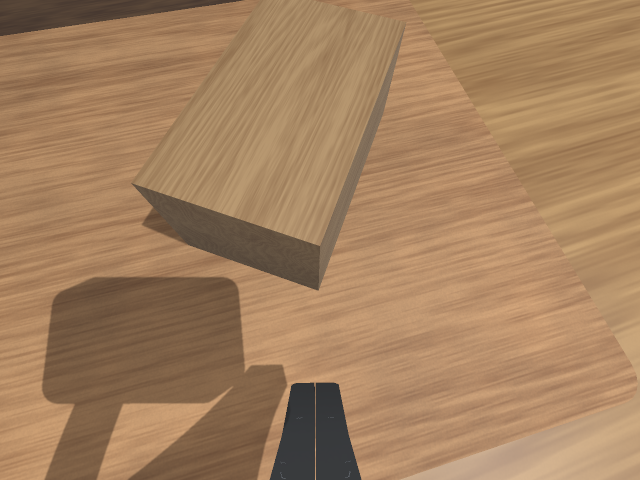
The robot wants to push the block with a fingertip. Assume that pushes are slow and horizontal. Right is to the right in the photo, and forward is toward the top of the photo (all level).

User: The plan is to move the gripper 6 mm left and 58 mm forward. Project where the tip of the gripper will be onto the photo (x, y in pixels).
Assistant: (299, 206)

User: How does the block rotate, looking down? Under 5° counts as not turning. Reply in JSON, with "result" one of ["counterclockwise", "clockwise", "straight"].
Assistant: {"result": "straight"}

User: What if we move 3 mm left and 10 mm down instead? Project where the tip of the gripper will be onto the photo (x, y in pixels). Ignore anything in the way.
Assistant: (304, 391)

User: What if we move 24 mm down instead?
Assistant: (315, 390)

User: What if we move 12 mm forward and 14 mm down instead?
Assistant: (315, 350)

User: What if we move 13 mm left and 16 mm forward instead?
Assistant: (270, 330)
